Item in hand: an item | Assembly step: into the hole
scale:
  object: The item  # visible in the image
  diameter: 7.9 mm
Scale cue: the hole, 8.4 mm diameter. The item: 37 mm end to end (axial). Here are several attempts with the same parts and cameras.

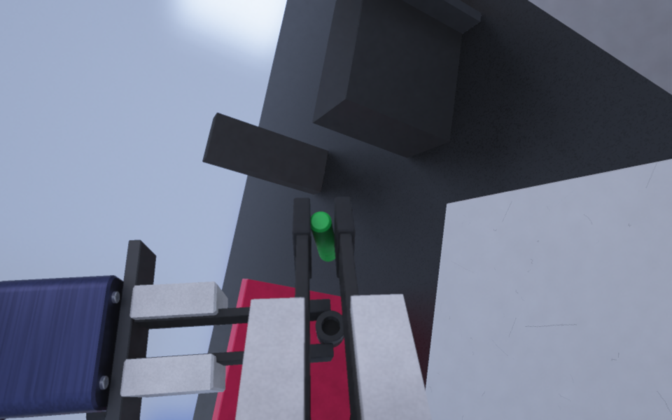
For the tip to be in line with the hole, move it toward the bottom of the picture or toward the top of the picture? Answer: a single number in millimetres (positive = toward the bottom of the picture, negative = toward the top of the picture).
+27.9

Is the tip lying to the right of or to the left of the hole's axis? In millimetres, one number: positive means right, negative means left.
-1.2

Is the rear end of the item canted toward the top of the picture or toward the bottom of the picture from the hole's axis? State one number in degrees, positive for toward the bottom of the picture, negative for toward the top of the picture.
+1

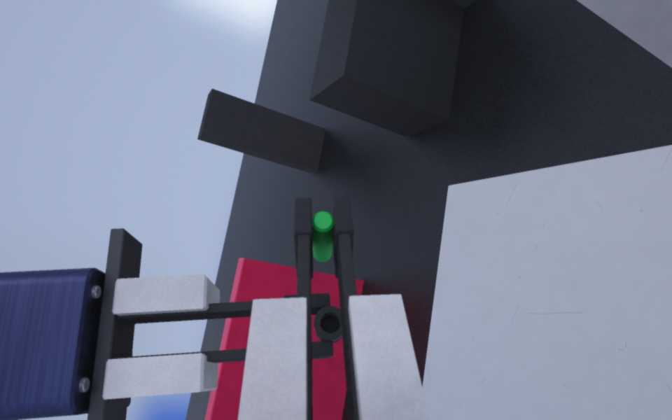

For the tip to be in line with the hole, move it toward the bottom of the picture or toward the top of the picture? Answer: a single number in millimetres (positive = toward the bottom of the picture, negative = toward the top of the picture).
+28.7

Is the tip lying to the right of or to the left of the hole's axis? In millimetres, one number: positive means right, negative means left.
-3.5

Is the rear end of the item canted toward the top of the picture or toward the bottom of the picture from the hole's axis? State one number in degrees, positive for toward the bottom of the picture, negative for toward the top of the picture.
-3
